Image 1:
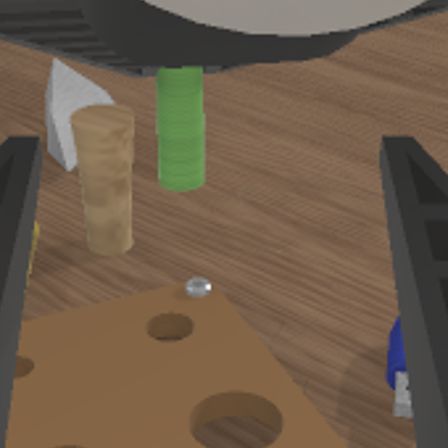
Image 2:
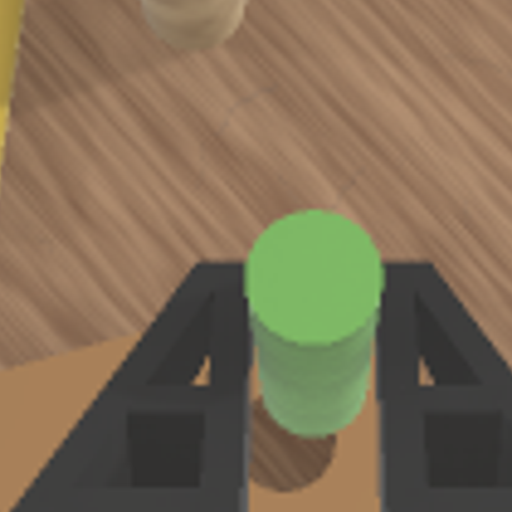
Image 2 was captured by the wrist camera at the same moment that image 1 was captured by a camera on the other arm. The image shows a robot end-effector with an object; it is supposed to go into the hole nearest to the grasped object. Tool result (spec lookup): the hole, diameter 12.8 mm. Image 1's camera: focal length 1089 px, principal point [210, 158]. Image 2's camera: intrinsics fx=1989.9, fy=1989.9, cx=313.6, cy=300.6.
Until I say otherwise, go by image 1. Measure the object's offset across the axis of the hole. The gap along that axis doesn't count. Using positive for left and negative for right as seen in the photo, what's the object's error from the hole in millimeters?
-4.1 mm
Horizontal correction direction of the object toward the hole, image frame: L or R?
L
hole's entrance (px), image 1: [169, 326]
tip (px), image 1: [181, 180]
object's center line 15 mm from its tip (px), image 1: [180, 124]
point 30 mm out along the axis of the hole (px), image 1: [166, 227]
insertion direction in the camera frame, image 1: [0.01, 0.89, 0.45]
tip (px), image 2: [314, 384]
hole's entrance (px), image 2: [284, 440]
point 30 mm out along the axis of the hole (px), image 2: [277, 402]
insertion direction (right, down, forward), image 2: [0.01, 0.21, 0.98]
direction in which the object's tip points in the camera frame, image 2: [0.00, 0.22, 0.98]
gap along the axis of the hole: 42.8 mm
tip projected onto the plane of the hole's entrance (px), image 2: [317, 442]
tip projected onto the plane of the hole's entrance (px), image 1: [185, 325]
